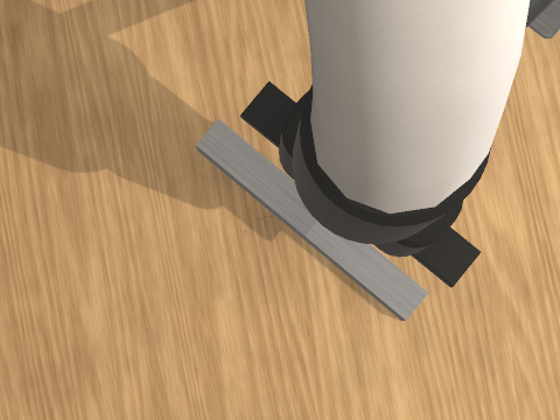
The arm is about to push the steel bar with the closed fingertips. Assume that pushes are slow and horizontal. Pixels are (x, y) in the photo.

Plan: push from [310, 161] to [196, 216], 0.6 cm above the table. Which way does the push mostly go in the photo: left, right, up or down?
left

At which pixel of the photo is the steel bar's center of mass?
[310, 220]

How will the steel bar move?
It slides, and turns counterclockwise by about 30° (seen from above).
